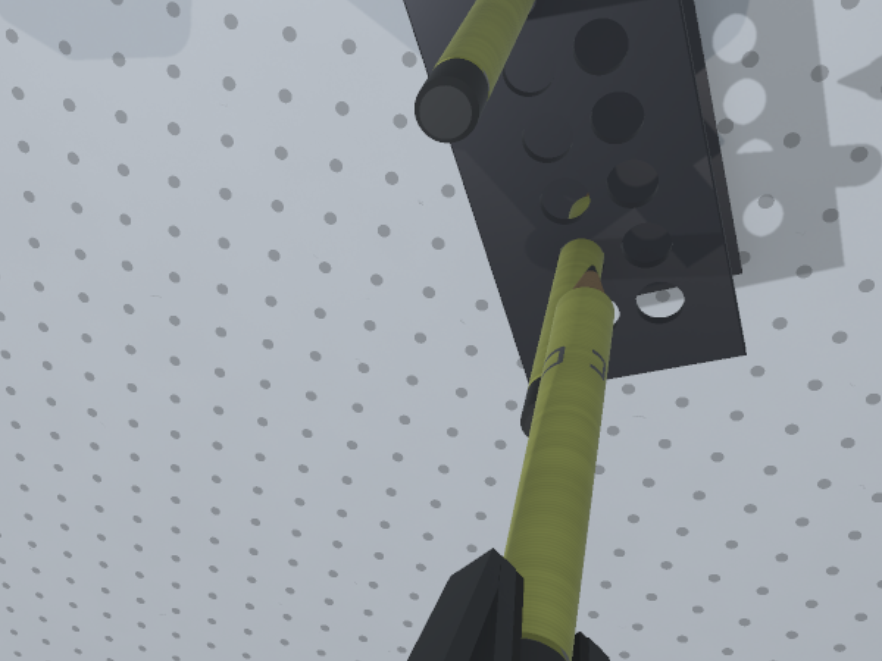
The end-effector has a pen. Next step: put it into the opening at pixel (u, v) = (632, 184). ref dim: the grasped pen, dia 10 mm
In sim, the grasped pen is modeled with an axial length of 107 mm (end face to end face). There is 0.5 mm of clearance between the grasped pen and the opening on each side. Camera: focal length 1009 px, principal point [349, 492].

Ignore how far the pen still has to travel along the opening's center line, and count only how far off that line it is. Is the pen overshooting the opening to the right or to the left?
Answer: left
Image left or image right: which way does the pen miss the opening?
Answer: Image left
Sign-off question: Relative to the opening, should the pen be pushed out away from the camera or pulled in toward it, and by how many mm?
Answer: Out away from the camera, 1.4 mm
